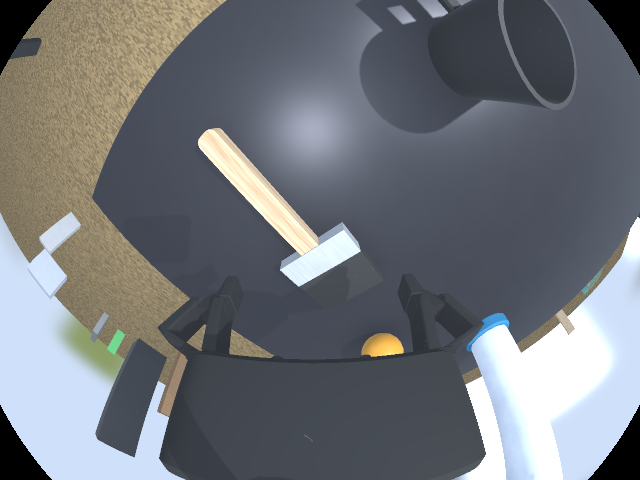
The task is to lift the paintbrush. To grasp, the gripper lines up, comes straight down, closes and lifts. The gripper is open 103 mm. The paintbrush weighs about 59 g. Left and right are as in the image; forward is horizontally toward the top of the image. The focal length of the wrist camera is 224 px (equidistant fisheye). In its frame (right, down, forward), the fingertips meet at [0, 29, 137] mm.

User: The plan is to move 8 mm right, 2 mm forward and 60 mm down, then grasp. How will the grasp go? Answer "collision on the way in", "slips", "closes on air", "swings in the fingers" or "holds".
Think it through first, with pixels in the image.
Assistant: Open fingertips: [268, 235] and [388, 234]
Their height above the table: 5 mm
Way in: clear.
The fingers overlap it by 8 mm from their tips.
Width at the pads: 59 mm
Once gripped, the pads press on it about 15° from head-on.
Weight: about 59 g
Center of mass: [310, 247], 14 mm horizontally from the middle of where it's gripped
The pads can hold that.
Answer: holds

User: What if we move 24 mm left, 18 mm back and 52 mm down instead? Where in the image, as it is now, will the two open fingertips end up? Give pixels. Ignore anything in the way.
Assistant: [235, 259] and [351, 258]

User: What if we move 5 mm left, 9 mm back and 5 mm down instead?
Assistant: [239, 289] and [388, 287]

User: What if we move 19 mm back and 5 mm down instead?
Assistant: [248, 300] and [391, 299]
